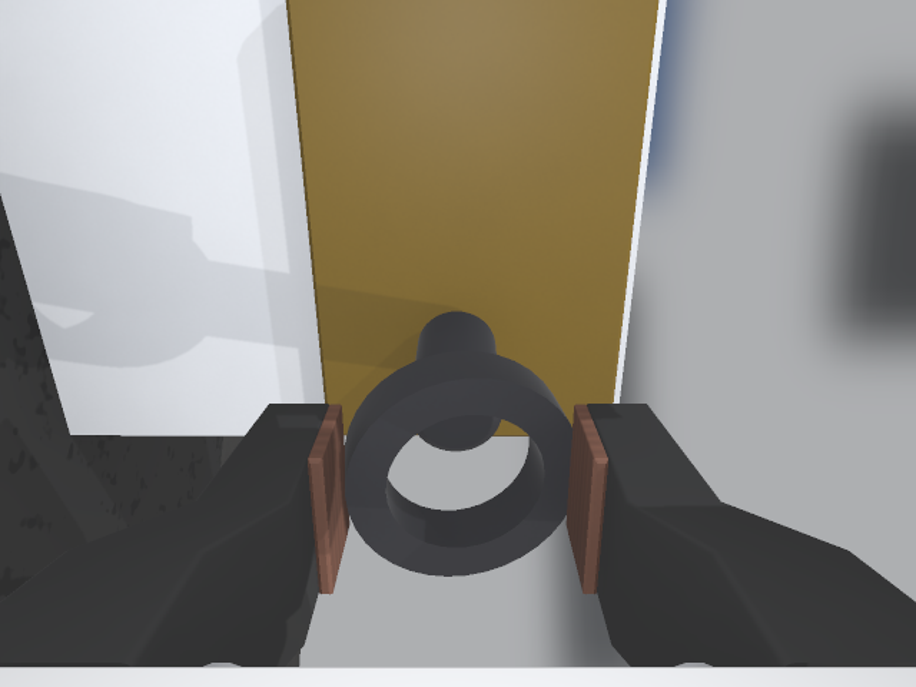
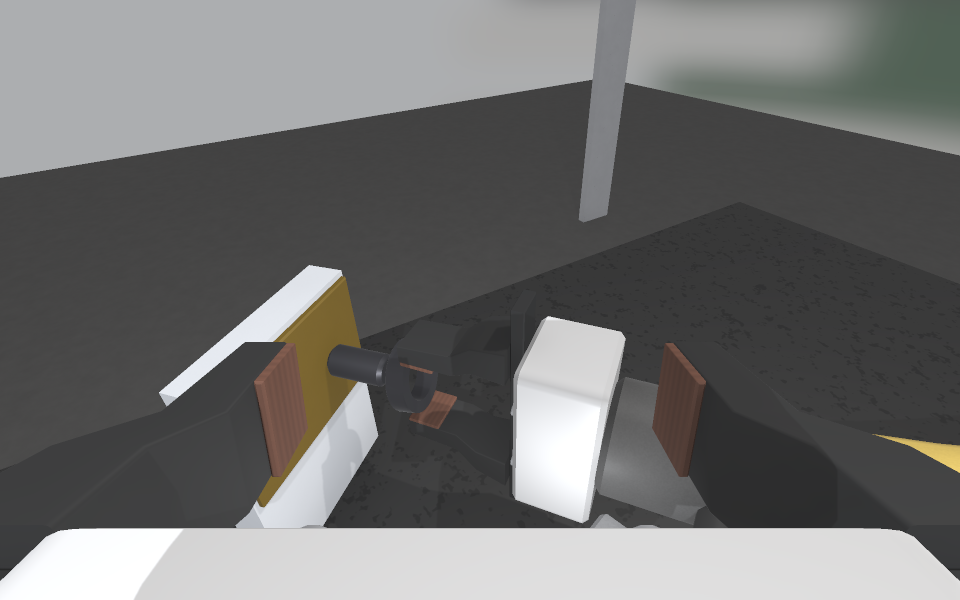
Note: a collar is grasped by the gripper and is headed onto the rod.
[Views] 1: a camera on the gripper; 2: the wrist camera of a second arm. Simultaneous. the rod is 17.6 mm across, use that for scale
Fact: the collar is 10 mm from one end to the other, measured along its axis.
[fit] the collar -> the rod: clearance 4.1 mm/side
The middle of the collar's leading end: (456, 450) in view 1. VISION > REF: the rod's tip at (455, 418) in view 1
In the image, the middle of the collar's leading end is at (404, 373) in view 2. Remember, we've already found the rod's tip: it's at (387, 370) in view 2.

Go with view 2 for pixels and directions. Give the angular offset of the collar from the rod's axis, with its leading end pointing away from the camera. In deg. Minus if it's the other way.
7
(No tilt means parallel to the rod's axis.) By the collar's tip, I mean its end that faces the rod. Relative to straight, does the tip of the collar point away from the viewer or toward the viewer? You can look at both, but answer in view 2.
away
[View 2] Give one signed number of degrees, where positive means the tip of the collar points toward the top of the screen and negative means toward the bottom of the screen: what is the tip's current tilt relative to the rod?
-6
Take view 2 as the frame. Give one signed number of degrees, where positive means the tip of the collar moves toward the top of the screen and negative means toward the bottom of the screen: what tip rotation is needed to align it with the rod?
6
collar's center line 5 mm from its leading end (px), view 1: (461, 467)
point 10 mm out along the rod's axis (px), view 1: (454, 449)
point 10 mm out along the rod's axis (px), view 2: (405, 374)
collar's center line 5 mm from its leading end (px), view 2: (413, 374)
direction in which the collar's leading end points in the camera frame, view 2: [-0.93, -0.02, 0.36]
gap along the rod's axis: 10 mm
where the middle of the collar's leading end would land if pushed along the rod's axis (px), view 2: (387, 370)
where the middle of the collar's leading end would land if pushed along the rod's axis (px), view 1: (457, 419)
